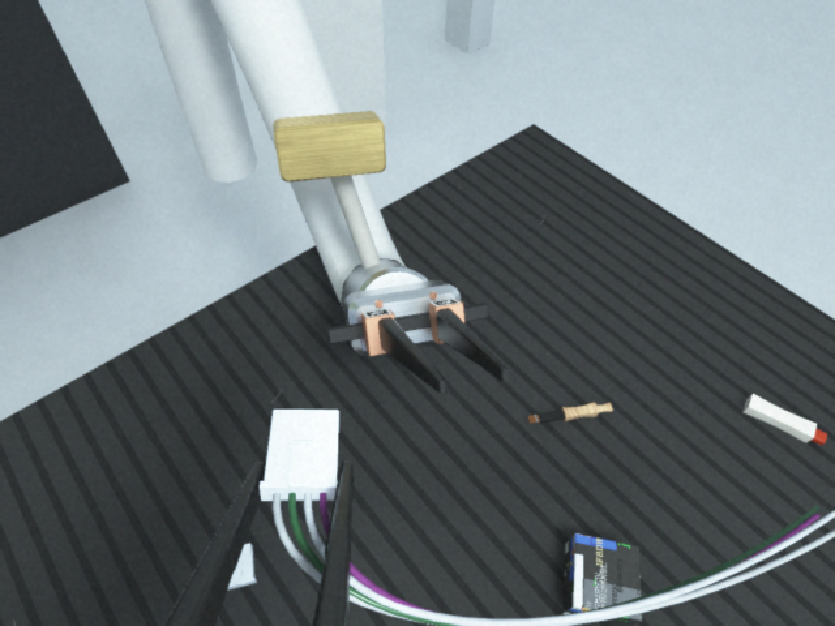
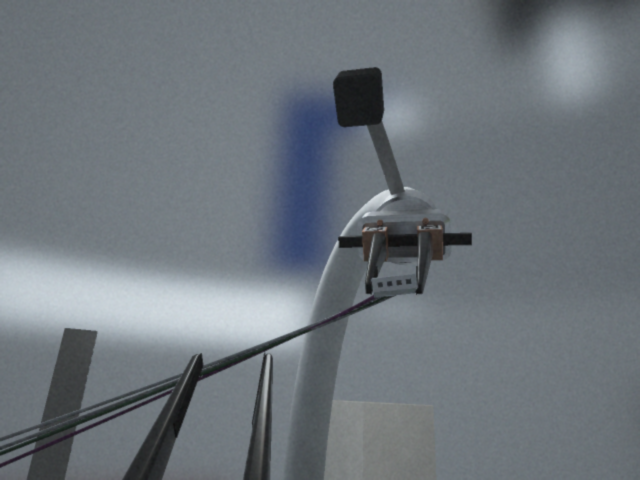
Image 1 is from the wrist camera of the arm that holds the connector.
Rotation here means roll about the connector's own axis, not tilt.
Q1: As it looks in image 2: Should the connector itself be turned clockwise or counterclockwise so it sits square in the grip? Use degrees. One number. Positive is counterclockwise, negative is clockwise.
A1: -7
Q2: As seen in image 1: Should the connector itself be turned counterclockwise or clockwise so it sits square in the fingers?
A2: Counterclockwise
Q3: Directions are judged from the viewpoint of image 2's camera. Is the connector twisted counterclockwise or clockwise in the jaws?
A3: Counterclockwise
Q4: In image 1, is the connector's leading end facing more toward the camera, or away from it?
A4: Away
